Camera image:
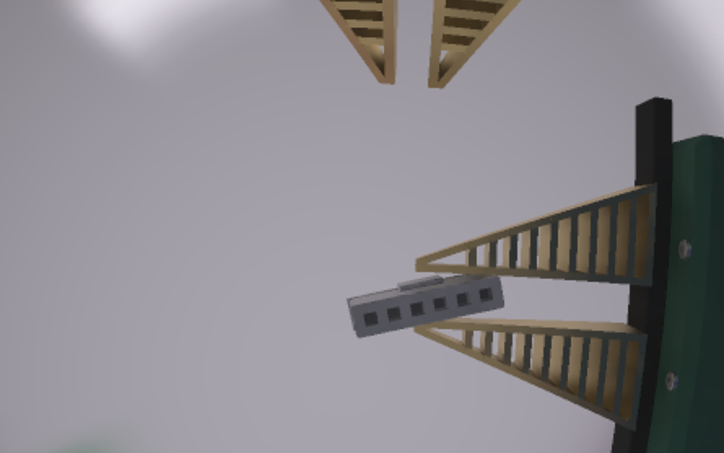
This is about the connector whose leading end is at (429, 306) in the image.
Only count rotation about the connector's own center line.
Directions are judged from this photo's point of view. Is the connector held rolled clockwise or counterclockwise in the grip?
counterclockwise
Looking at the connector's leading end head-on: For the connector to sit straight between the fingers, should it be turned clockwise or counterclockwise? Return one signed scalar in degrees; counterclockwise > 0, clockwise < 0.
-13.2
